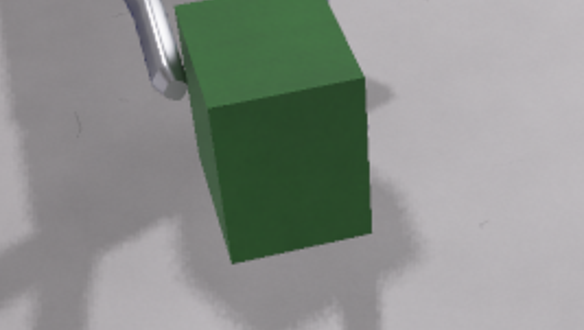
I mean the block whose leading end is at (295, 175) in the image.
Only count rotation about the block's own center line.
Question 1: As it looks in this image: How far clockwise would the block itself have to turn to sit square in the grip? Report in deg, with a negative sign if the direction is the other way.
32
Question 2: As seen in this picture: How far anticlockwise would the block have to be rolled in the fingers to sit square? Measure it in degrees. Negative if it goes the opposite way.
-32
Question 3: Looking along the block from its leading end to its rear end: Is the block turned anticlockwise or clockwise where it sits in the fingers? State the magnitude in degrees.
32° anticlockwise
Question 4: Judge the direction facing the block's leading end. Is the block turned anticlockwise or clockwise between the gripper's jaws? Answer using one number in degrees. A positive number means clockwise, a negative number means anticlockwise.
-32
